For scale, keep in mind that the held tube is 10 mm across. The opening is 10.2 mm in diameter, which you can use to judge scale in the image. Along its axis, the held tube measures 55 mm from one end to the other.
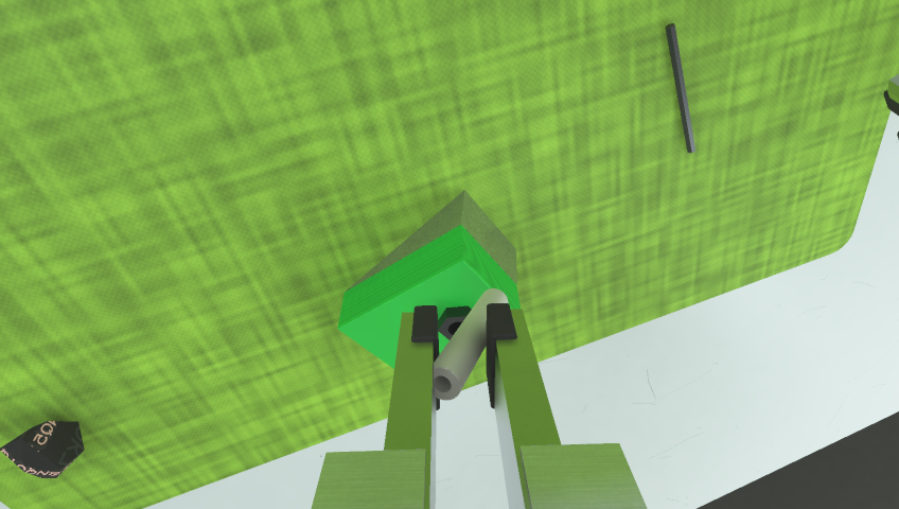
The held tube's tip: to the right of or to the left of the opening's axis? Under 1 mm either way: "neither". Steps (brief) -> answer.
Tip at (494, 301), opening at (459, 329)
Gap along the axis ≈ 21.9 mm
Pushed straight in, it lands at (489, 260)
Its miss has a component of 35.4 px to the right
Scale that way ≈ 2.38 px/mm
Offset = 35.4 / 2.38 = 14.9 mm
Final answer: Right
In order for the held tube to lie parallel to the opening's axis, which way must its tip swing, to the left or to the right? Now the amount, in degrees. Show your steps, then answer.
Tip at (494, 301)
50 mm back along its center line: (448, 373)
If it were straight, that would be at (510, 432)
The difference has a component of 56.8 px to the left
At about 3.64 px/mm, that's 56.8 / 3.64 = 15.6 mm
Its rear end leans asin(15.6 / 50) = 18° that way, so its tip points to the right
Final answer: Left, 18 degrees
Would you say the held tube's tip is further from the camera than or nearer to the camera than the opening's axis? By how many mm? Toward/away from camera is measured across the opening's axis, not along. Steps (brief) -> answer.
Tip at (494, 301), opening at (459, 329)
Gap along the axis ≈ 21.9 mm
Pushed straight in, it lands at (489, 260)
Its miss has a component of 66.3 px nearer to the camera
Scale that way ≈ 1.63 px/mm
Offset = 66.3 / 1.63 = 40.7 mm
Final answer: Nearer, 40.7 mm
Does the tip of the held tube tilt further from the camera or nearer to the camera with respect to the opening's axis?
Further
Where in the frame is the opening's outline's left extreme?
(448, 329)
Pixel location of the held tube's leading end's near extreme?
(495, 288)
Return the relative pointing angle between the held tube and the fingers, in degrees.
21 degrees
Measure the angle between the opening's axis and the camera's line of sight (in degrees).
51 degrees
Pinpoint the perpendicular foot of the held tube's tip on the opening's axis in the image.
(461, 370)
